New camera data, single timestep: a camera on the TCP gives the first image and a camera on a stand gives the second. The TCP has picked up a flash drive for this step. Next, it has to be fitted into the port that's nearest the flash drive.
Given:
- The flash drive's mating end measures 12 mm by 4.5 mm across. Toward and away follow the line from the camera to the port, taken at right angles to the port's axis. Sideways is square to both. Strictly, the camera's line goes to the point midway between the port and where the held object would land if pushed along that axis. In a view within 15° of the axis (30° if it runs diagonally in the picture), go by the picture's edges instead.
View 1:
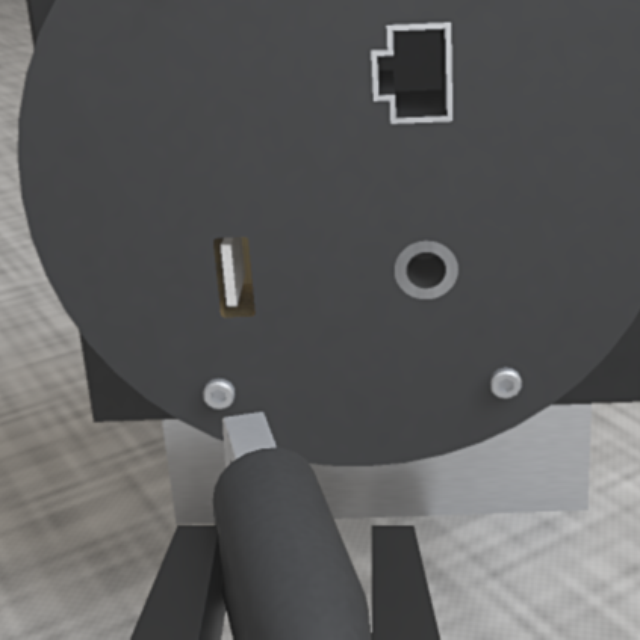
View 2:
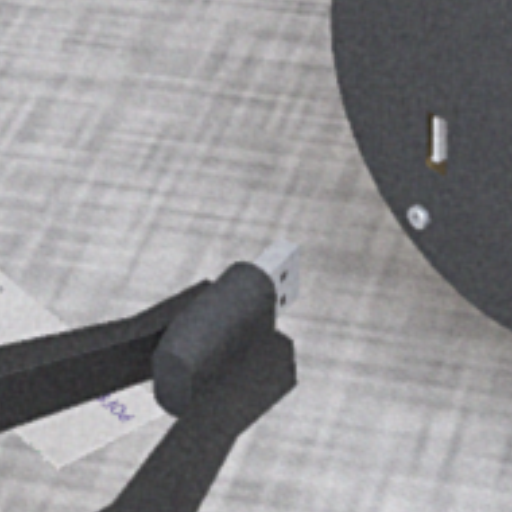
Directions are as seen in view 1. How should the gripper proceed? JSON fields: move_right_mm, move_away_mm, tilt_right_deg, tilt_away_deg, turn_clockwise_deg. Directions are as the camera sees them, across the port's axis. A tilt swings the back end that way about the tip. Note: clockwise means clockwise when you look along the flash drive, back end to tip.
{"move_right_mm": -6.9, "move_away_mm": -1.5, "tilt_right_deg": -16, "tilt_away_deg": 5, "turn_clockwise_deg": -3}
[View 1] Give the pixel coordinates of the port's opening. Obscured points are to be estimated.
(234, 277)
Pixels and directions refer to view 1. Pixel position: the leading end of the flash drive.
(245, 461)
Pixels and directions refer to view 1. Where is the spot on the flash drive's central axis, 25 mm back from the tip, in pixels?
(292, 610)
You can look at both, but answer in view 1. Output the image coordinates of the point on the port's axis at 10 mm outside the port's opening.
(225, 307)
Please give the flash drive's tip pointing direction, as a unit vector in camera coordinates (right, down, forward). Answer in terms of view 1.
[-0.27, -0.35, 0.90]
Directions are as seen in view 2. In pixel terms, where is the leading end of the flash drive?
(289, 266)
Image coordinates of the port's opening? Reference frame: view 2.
(436, 143)
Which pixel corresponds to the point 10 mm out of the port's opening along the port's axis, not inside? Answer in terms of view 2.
(397, 164)
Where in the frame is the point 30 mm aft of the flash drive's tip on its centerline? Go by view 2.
(197, 359)
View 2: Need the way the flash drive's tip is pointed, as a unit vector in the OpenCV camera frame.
[0.55, -0.46, 0.70]
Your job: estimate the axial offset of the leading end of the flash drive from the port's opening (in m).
0.043 m
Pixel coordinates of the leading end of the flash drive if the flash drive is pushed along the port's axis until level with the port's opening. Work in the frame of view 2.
(459, 172)
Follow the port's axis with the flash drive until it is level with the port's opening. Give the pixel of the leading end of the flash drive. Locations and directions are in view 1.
(278, 298)
